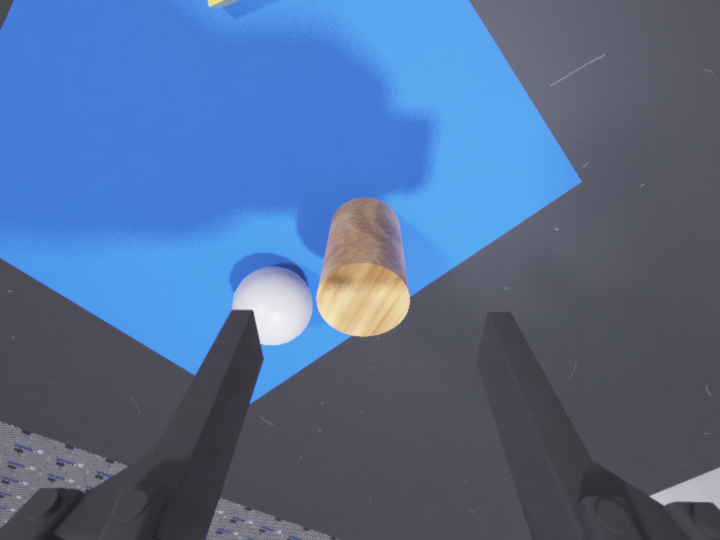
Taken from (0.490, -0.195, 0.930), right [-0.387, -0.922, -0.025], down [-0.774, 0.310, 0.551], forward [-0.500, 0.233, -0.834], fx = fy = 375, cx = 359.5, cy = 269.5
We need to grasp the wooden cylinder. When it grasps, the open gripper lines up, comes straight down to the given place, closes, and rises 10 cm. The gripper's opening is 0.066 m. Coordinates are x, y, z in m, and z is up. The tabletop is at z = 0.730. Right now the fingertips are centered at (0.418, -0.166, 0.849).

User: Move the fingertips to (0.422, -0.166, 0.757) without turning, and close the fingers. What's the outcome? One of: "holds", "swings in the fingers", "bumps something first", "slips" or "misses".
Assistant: slips

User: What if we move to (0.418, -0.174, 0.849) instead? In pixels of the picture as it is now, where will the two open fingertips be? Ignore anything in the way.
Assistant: (283, 327) and (510, 329)

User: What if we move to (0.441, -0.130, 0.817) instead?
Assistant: (164, 257) and (346, 258)
